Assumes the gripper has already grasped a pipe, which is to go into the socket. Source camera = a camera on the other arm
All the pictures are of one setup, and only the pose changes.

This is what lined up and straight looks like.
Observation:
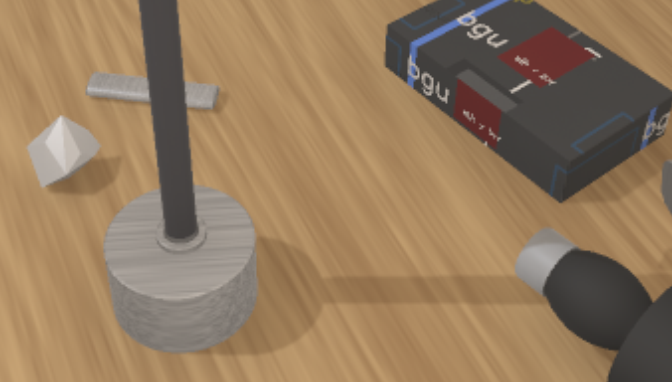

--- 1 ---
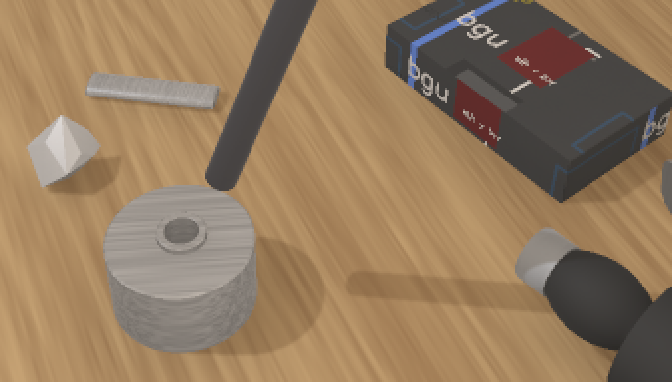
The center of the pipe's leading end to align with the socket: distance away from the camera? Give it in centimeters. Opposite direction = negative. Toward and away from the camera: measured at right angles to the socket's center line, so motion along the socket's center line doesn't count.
-0.1
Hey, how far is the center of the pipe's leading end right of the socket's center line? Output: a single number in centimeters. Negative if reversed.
1.0
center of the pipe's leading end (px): [221, 177]
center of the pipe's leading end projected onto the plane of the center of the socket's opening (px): [224, 223]
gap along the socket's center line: 1.6 cm

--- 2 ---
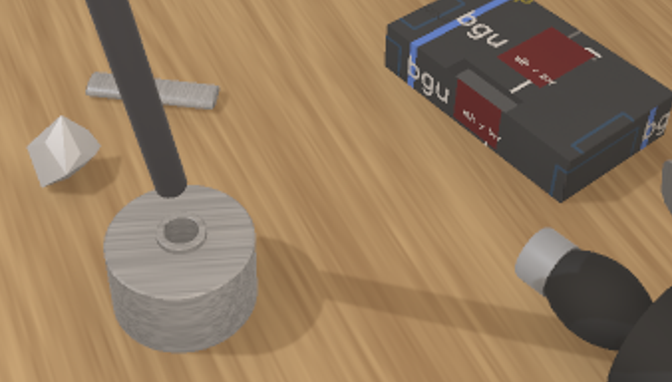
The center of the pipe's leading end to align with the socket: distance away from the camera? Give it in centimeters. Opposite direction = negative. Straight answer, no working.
-0.4
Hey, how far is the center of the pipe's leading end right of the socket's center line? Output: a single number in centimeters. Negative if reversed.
-0.1
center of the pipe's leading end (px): [171, 184]
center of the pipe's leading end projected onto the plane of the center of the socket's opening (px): [174, 218]
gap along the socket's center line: 1.2 cm

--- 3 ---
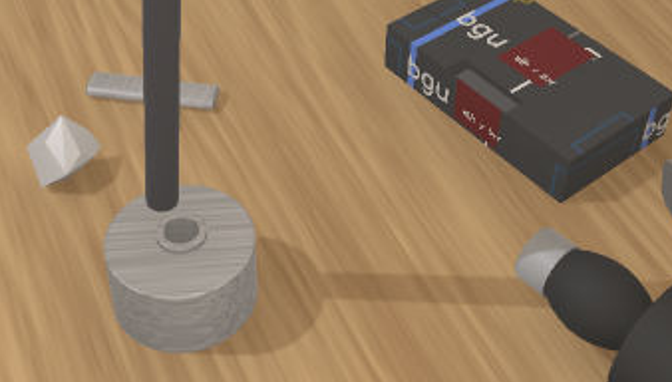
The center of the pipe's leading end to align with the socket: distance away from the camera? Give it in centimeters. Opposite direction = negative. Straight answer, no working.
-0.3
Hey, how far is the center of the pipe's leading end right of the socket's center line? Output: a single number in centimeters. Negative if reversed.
-0.4
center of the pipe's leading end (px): [162, 199]
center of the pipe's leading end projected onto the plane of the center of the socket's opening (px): [164, 223]
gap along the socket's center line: 0.9 cm
